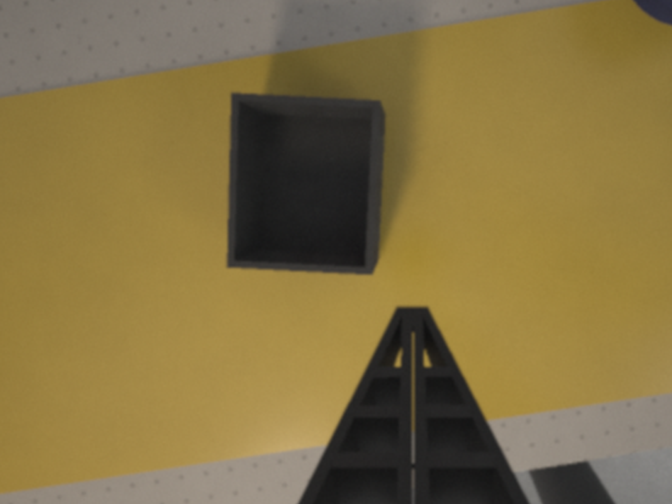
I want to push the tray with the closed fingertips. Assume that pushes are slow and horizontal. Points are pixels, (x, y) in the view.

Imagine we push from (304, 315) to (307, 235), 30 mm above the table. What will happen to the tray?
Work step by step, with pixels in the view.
In the view, it goes mostly up.
The center of mass is at (314, 185). Projected to the push's height, it's at (308, 185).
The push's line passes through the center of mass.
Pushing up, through the center of mass, slides it with almost no turn.
Answer: It slides along with almost no turn.
